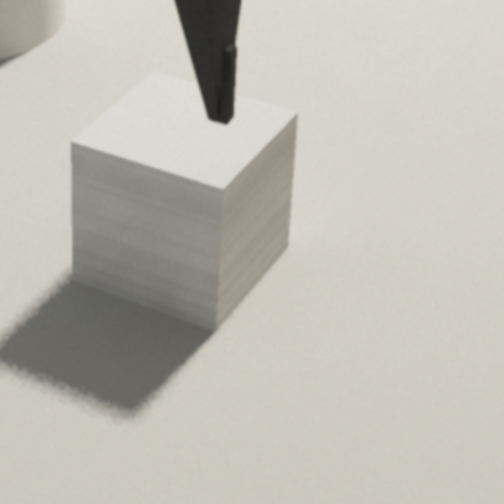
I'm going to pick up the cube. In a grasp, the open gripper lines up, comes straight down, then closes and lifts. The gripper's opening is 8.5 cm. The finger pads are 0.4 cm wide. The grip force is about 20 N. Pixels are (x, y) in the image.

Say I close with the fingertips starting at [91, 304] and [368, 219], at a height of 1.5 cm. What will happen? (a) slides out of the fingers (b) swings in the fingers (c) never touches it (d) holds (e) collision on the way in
a
